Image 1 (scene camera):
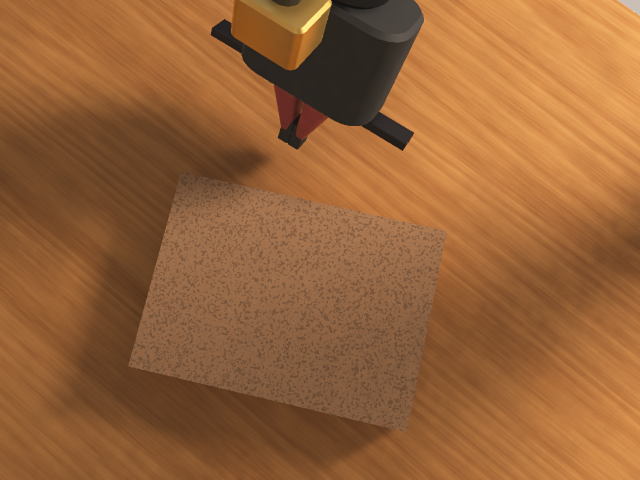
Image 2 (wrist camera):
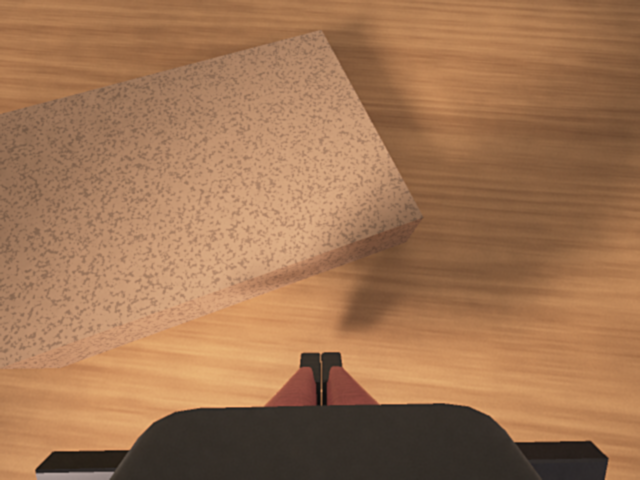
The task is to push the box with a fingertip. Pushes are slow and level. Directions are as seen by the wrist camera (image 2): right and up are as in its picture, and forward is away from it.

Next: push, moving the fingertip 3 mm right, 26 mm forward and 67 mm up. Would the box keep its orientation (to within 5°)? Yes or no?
No
